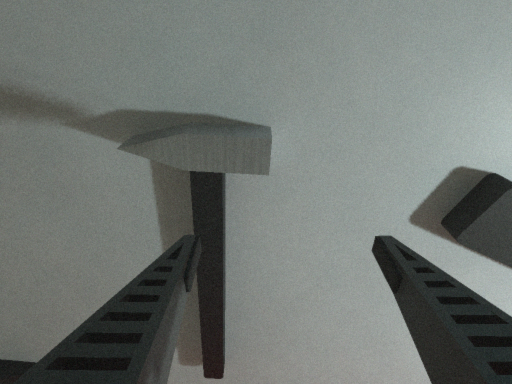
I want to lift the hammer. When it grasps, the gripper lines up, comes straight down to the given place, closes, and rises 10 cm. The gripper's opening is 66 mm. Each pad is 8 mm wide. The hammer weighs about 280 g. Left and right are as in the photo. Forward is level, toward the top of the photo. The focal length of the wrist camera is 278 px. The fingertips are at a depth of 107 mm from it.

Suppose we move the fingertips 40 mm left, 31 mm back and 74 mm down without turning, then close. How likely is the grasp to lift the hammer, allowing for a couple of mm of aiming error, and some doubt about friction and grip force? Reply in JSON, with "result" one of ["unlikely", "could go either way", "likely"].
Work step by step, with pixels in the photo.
Open fingertips: (166, 206) and (264, 206)
Their height above the table: 6 mm
Way in: clear.
The fingers overlap it by 11 mm from their tips.
Width at the pads: 18 mm
Once gripped, the pads press on it head-on.
Weight: about 280 g
Center of mass: (212, 176), 25 mm horizontally from the middle of where it's gripped
The pads can hold that.
Answer: {"result": "likely"}

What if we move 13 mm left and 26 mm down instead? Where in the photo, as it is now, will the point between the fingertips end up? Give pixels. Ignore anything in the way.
(254, 205)

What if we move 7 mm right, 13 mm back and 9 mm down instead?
(298, 251)

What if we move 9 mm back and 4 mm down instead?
(284, 252)

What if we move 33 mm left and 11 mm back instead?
(204, 263)
